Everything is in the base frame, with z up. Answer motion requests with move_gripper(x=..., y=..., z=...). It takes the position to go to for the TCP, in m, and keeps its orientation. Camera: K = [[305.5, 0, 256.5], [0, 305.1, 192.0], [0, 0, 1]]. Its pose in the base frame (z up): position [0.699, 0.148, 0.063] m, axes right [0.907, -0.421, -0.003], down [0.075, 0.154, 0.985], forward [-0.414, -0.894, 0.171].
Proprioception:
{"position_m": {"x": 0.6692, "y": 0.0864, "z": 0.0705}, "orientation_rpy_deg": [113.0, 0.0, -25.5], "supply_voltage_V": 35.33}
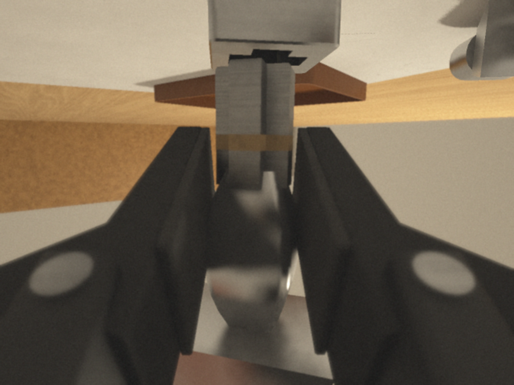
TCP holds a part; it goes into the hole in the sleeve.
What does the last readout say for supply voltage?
35.33 V
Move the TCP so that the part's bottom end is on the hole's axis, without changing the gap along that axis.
move_gripper(x=0.6682, y=0.0790, z=0.0705)
